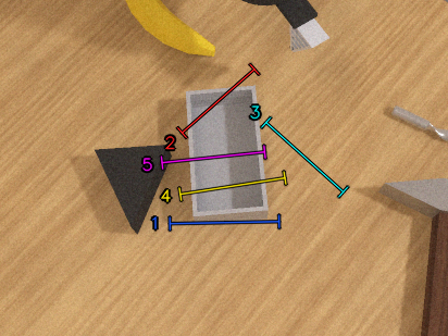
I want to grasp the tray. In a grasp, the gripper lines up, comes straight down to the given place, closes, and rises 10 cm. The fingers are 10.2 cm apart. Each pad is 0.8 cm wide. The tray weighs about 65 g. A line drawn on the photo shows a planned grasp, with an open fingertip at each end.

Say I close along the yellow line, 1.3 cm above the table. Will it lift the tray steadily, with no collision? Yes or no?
Yes
